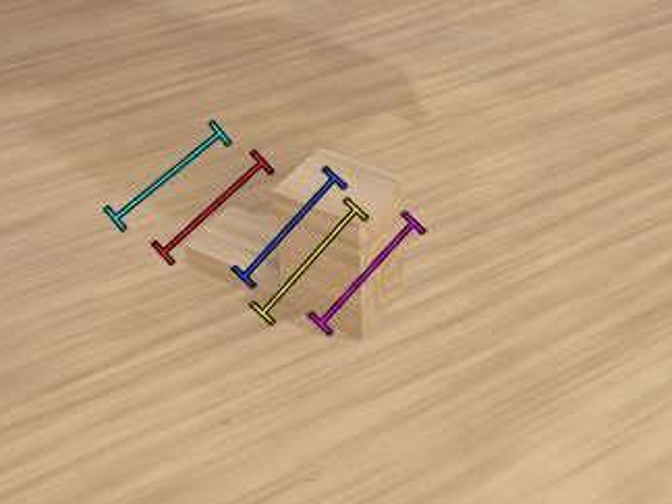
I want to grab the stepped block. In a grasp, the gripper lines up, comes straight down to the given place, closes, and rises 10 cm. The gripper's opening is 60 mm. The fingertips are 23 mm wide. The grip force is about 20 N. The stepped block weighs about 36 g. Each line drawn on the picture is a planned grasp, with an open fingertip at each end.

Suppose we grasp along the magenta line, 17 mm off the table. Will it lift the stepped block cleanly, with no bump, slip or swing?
Yes
